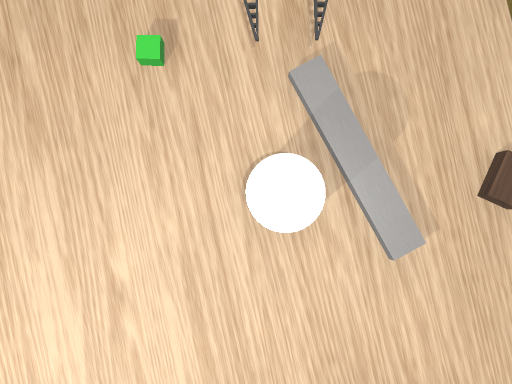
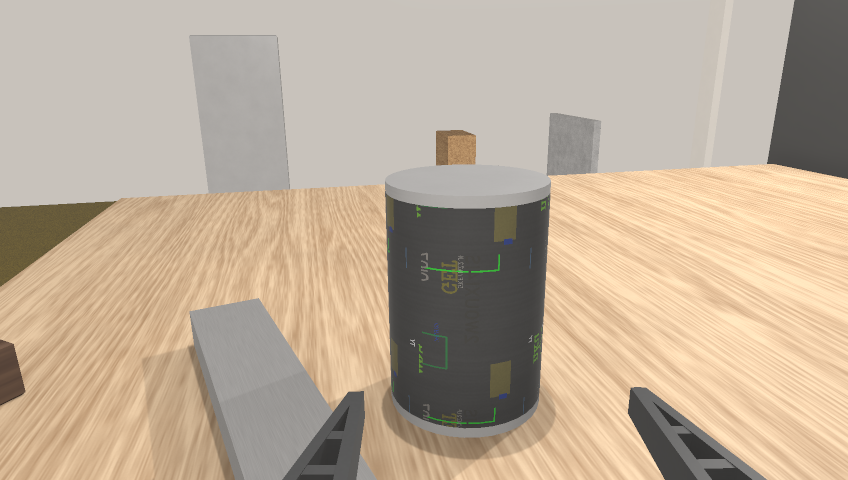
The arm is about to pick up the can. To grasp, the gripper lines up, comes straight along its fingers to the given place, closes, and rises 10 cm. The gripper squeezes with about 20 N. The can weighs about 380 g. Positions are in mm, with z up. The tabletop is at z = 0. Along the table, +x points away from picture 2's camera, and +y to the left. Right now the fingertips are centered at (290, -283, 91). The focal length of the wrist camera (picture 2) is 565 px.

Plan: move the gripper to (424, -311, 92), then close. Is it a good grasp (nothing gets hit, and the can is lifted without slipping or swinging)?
No.

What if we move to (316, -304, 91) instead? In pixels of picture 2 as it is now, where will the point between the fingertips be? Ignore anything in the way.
(569, 342)

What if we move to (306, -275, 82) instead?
(456, 397)
